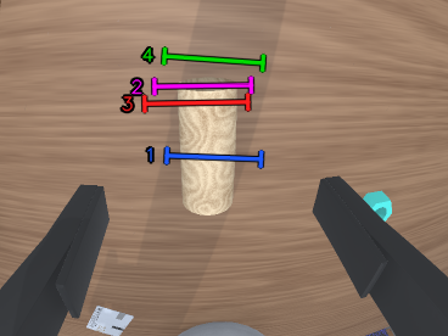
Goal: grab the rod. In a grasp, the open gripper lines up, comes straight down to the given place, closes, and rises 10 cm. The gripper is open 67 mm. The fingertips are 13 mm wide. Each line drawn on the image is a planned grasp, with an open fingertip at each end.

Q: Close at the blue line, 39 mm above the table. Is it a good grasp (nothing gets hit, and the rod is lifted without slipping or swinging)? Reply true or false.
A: false
